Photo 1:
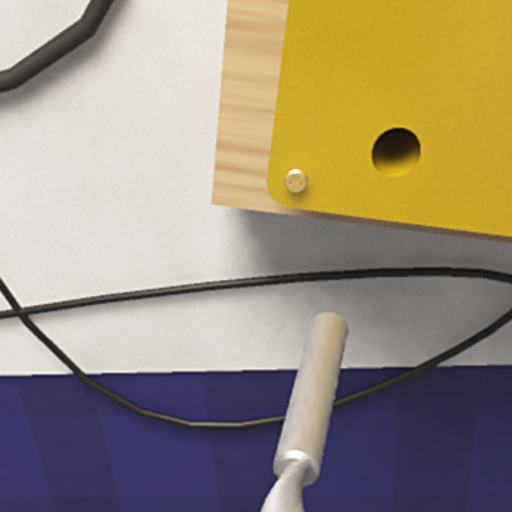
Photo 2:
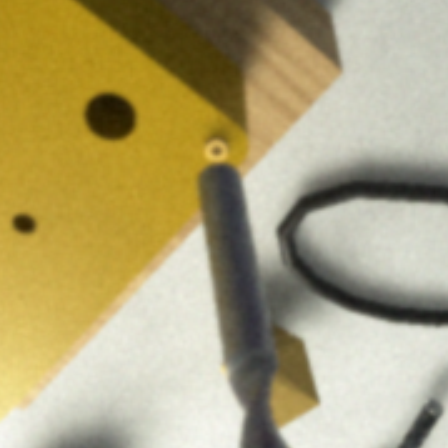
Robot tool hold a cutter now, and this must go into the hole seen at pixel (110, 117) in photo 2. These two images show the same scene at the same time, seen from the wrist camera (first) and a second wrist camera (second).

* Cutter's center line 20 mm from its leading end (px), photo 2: (234, 270)
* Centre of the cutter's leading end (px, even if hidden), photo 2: (219, 179)
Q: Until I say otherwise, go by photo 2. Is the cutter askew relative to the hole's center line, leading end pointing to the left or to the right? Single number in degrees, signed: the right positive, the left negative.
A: -5.5
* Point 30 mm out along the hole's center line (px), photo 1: (403, 226)
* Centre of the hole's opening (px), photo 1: (396, 152)
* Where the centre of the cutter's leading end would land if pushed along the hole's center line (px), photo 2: (216, 70)
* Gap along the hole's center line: 32.4 mm
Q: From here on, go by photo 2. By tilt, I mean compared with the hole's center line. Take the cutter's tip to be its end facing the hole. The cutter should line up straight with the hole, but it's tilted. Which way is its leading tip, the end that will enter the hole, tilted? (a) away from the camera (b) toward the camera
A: b
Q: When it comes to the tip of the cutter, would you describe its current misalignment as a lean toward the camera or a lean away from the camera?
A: Toward
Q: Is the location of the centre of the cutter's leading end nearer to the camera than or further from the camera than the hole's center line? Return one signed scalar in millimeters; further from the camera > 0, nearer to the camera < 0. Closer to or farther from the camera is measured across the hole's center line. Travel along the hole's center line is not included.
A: -10.1
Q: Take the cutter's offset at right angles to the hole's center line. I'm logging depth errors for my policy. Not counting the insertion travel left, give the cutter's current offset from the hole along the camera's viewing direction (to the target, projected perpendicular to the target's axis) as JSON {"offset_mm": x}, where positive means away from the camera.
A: {"offset_mm": -10.1}
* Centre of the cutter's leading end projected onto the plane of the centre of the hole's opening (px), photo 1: (331, 240)
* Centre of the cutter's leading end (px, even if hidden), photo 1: (329, 327)
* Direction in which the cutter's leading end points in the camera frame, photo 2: [-0.16, -0.77, 0.62]
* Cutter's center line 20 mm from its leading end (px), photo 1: (313, 395)
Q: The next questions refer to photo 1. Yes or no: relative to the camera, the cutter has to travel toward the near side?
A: Yes
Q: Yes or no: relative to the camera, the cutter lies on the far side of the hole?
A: Yes
